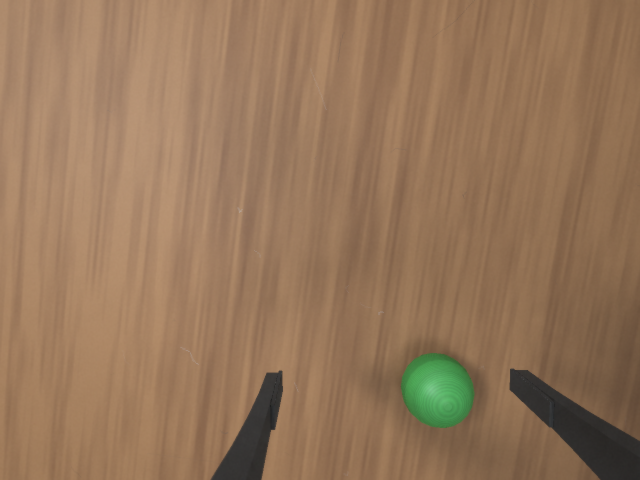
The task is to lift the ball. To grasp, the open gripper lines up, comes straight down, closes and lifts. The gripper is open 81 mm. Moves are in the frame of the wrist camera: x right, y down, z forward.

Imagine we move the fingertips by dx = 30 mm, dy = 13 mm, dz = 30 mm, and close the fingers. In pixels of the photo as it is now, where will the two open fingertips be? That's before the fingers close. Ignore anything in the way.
(358, 386) and (545, 384)

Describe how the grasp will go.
The fingers miss it, and close on air.

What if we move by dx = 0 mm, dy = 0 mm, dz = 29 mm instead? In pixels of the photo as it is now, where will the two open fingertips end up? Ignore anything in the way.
(289, 356) and (476, 354)
